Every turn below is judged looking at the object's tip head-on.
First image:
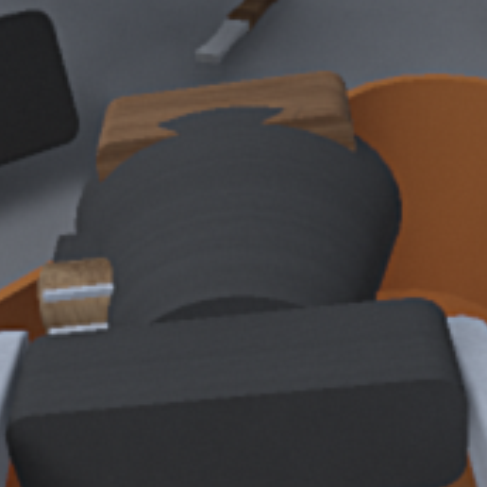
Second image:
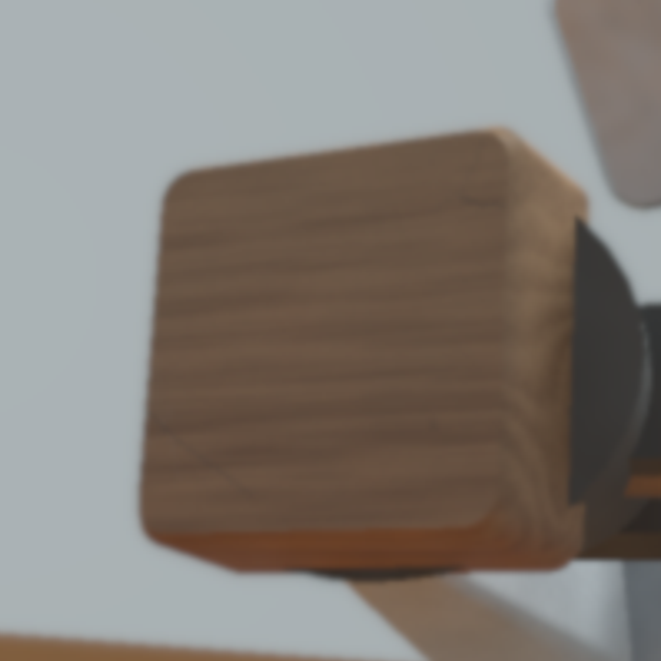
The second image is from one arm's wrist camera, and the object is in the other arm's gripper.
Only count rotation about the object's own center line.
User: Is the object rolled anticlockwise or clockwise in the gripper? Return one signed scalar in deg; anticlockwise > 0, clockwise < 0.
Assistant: -6

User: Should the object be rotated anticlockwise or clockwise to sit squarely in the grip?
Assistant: Anticlockwise
